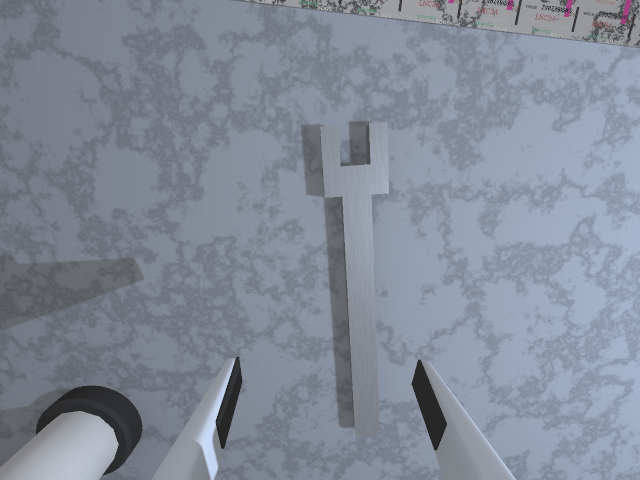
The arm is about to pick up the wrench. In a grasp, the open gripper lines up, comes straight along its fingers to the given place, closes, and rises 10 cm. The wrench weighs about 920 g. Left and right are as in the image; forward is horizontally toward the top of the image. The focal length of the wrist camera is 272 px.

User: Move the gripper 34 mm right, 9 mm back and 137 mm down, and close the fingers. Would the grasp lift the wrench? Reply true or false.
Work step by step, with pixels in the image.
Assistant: Open fingertips: (319, 279) and (397, 281)
Their height above the table: 7 mm
Way in: clear.
The fingers overlap it by 9 mm from their tips.
Width at the pads: 25 mm
Once gripped, the pads press on it about 5° from head-on.
Weight: about 920 g
Center of mass: (359, 280)
The pads can hold that.
Answer: true
